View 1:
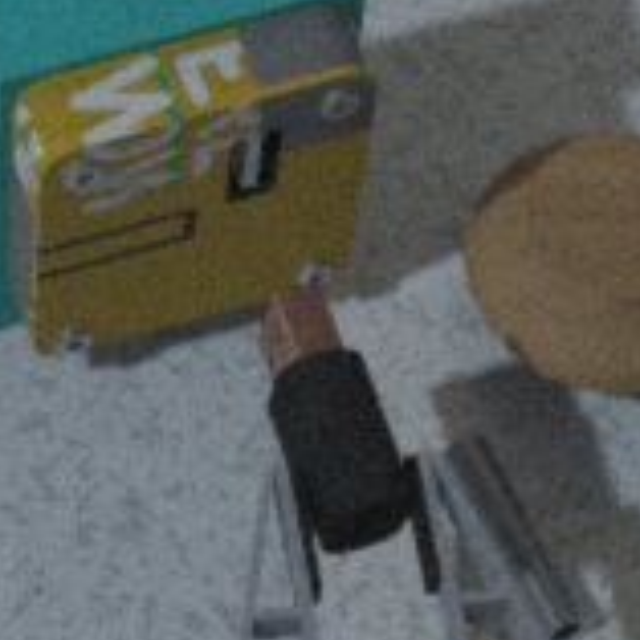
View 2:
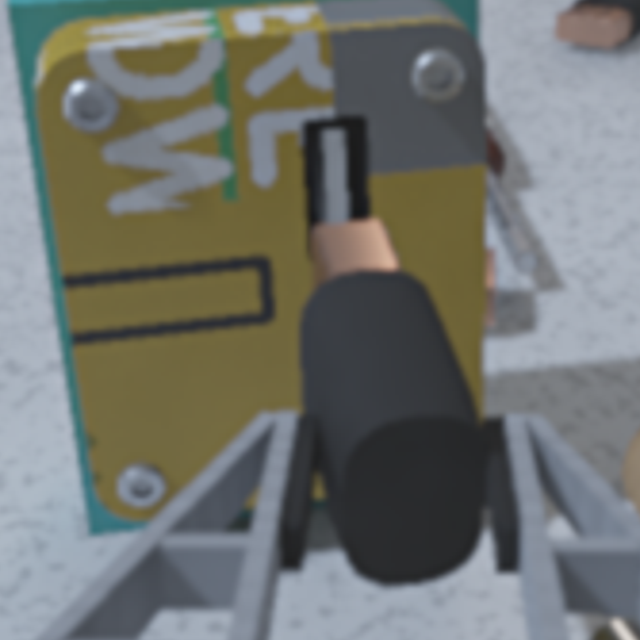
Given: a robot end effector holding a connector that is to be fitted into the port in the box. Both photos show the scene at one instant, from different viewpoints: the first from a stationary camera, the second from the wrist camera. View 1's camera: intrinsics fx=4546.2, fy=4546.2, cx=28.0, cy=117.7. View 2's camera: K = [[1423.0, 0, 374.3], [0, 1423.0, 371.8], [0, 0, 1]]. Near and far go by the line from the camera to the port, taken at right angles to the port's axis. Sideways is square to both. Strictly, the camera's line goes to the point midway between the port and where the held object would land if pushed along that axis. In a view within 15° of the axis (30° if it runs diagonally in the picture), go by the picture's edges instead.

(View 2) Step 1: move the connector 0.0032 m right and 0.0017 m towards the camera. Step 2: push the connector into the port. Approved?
No. Swing the connector's rear end 5.6 deg towards the camera, pivoting on its tip. Then make that move, and slide it straight in.
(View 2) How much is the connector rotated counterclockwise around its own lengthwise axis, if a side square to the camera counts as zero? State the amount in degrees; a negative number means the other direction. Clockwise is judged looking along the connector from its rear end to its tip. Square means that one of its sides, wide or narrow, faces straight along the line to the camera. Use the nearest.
-15.4
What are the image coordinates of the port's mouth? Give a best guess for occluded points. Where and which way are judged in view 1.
[253, 166]
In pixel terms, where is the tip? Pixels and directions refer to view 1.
[287, 310]
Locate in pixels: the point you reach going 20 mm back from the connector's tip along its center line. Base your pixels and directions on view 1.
[338, 448]
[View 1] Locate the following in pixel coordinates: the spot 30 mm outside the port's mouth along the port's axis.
[332, 358]
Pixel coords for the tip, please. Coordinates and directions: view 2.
[347, 296]
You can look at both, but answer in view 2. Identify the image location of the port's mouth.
[337, 190]
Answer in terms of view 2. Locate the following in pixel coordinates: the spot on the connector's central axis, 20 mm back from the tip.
[387, 420]
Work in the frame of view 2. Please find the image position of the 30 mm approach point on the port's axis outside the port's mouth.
[391, 312]
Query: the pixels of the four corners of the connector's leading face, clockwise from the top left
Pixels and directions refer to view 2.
[310, 224], [384, 218], [382, 363], [312, 370]
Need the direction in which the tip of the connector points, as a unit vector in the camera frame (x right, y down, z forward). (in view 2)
[-0.18, -0.56, 0.81]
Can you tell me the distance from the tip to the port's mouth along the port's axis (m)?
0.0204
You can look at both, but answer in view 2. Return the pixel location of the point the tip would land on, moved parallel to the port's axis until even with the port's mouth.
[315, 216]
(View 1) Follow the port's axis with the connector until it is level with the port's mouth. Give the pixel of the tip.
[235, 181]
